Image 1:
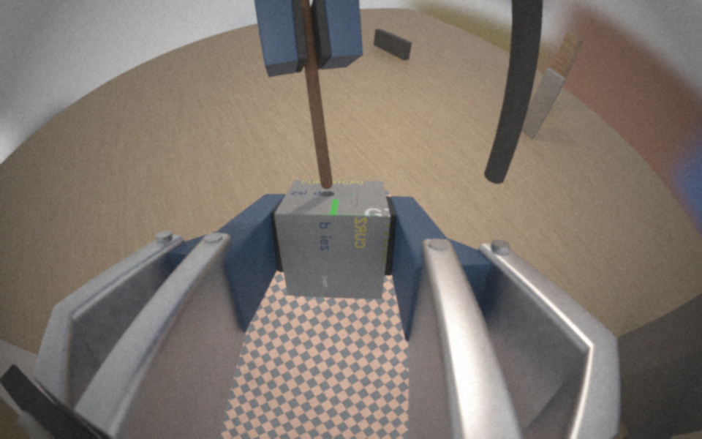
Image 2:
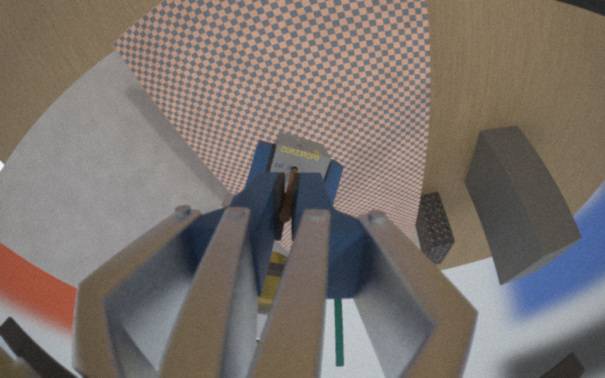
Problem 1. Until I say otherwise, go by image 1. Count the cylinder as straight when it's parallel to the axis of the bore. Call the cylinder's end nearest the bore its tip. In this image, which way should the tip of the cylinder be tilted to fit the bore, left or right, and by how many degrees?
Left, 7 degrees
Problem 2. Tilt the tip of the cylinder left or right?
Left
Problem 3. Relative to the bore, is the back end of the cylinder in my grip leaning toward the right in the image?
No
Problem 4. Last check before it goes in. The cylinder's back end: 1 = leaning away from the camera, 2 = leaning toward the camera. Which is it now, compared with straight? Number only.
1
